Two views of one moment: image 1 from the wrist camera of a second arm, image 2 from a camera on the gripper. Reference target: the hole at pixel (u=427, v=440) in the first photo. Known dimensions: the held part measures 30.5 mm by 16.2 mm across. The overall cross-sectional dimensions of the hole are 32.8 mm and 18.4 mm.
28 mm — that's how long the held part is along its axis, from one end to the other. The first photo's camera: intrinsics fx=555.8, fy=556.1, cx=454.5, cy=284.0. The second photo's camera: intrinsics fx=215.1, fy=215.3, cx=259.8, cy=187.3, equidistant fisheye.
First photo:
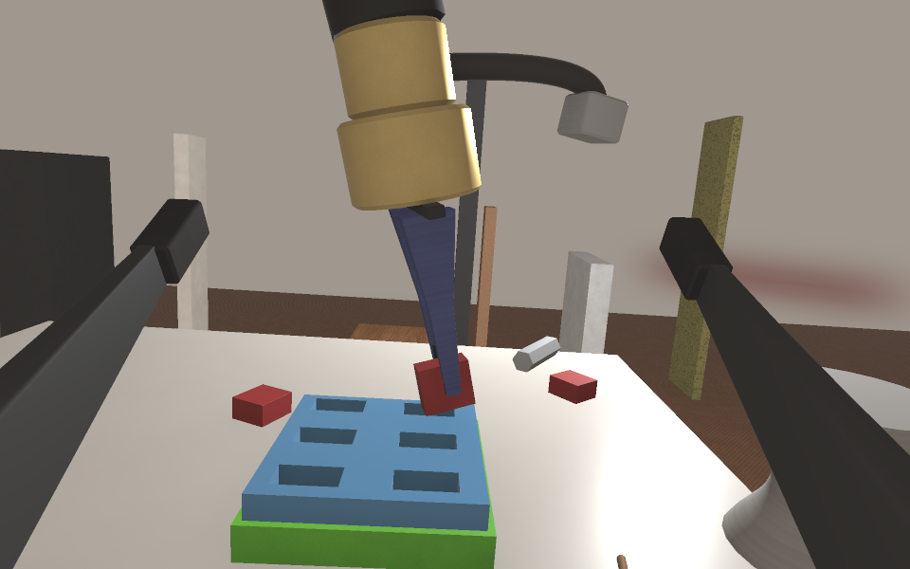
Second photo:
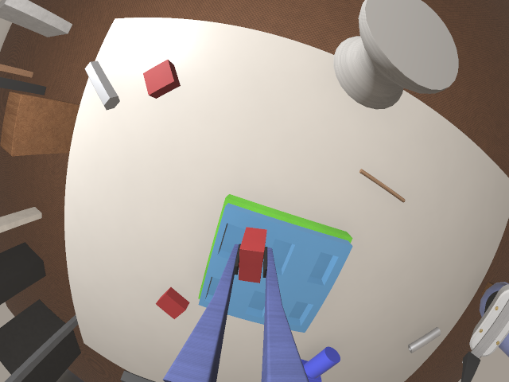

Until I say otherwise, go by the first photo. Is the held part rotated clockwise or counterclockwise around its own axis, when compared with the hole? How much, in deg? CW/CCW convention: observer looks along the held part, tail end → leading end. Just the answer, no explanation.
counterclockwise, 12.2°
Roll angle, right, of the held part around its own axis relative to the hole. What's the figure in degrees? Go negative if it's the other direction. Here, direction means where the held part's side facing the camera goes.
12.2
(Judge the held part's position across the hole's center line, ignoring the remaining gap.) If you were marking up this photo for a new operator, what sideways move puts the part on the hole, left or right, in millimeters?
Left, 10.6 mm
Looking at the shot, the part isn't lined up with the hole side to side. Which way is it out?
Right
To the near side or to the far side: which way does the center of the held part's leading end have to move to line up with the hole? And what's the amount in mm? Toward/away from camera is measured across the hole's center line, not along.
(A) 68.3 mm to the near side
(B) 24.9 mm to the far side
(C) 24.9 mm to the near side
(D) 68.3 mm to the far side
C
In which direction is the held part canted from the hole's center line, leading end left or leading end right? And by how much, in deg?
right, 13.2°
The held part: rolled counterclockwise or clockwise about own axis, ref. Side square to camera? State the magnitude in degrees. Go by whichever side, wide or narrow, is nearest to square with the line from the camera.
counterclockwise, 8.9°
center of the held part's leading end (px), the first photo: (448, 405)
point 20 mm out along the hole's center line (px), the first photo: (429, 407)
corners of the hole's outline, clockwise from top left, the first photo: (399, 431), (456, 434), (457, 449), (397, 446)
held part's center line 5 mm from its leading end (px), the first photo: (446, 397)
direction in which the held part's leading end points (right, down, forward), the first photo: [0.16, 0.97, 0.20]
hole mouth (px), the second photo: (278, 257)
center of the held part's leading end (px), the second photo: (255, 244)
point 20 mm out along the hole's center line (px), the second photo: (279, 269)
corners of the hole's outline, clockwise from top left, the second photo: (275, 238), (295, 244), (282, 275), (263, 270)
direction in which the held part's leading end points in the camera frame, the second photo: [0.10, -0.36, 0.93]
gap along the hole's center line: 11.5 mm
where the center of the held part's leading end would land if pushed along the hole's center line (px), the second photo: (256, 238)
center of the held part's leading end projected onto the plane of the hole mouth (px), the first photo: (447, 422)
